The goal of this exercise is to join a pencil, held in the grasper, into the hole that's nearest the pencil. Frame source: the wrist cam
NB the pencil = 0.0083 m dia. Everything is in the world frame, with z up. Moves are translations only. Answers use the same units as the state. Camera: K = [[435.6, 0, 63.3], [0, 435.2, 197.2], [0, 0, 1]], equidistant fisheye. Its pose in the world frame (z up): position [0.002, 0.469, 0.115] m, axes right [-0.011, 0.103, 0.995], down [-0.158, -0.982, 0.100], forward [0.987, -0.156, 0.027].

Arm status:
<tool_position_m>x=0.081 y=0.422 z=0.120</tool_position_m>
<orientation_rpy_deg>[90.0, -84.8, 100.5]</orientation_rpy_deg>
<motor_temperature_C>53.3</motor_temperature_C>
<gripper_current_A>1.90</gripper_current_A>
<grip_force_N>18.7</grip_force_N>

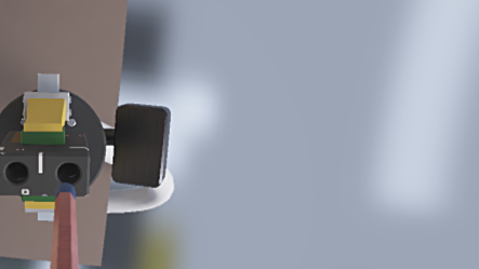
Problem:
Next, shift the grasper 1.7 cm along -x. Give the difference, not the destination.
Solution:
x=-0.017 y=0.000 z=0.000
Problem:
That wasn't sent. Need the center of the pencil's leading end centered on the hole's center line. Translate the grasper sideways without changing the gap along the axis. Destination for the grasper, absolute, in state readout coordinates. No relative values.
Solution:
x=0.081 y=0.422 z=0.121
